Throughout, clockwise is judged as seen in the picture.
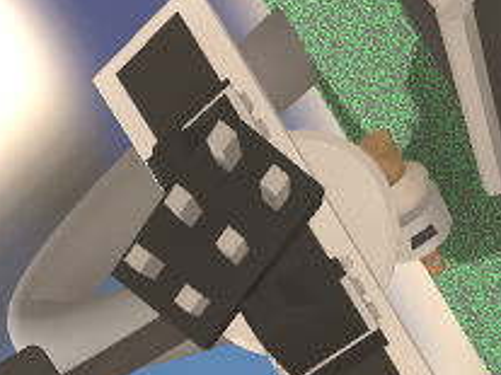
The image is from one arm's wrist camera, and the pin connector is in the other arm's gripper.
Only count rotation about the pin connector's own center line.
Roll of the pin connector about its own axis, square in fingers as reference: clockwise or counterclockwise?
counterclockwise
